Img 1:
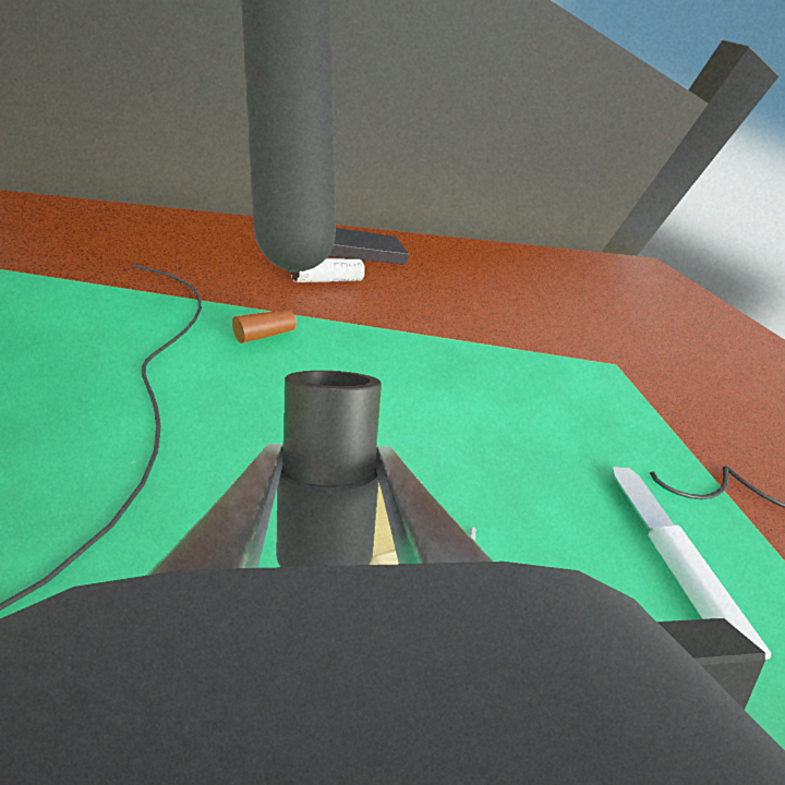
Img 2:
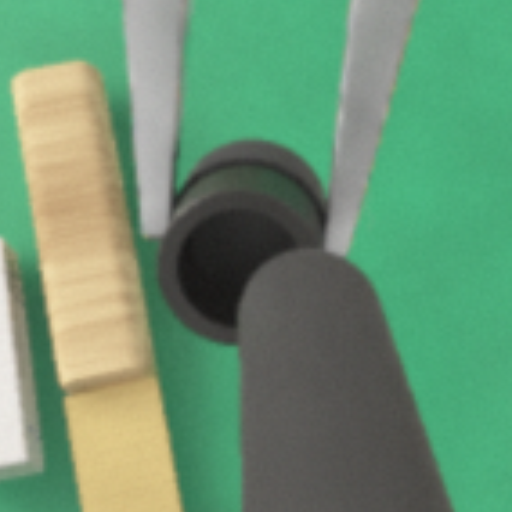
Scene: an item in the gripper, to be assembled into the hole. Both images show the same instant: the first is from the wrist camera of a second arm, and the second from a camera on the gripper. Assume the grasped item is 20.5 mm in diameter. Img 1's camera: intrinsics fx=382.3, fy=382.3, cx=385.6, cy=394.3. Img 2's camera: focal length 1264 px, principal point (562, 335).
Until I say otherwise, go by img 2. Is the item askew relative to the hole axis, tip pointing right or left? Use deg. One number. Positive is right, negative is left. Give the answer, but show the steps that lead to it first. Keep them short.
Tip at (307, 298)
50 mm back along its center line: (331, 431)
If it were straight, that would be at (305, 404)
The difference has a component of 24.9 px right
At about 8.87 px/mm, that's 24.9 / 8.87 = 2.8 mm
Its tail end leans asin(2.8 / 50) = 3° that way, so its tip points left
Answer: -3
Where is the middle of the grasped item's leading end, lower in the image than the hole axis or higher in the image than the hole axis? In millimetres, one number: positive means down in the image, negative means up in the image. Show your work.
Tip at (307, 298), hole at (240, 269)
Gap along the axis ≈ 28.6 mm
Pushed straight in, it lands at (308, 258)
Its miss has a component of 9.0 px up in the image
Scale that way ≈ 5.68 px/mm
Offset = 9.0 / 5.68 = 1.6 mm
Answer: -1.6
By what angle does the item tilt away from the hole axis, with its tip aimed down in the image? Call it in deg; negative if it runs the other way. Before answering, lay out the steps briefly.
Tip at (307, 298)
50 mm back along its center line: (331, 431)
If it were straight, that would be at (305, 404)
The difference has a component of 29.2 px down in the image
At about 8.23 px/mm, that's 29.2 / 8.23 = 3.5 mm
Its tail end leans asin(3.5 / 50) = 4° that way, so its tip points up in the image
Answer: -4
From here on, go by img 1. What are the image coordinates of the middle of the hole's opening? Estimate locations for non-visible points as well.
(334, 378)
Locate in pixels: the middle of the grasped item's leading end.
(296, 271)
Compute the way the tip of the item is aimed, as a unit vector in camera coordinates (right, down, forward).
[0.00, 0.98, 0.17]
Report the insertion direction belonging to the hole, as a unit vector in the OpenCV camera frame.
[-0.08, 0.97, 0.22]
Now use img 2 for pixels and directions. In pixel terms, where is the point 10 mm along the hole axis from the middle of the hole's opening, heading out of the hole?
(237, 283)
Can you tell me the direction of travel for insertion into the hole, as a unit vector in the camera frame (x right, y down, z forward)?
[-0.19, -0.27, 0.94]
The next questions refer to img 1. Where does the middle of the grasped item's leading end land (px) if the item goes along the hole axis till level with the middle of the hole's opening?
(293, 378)
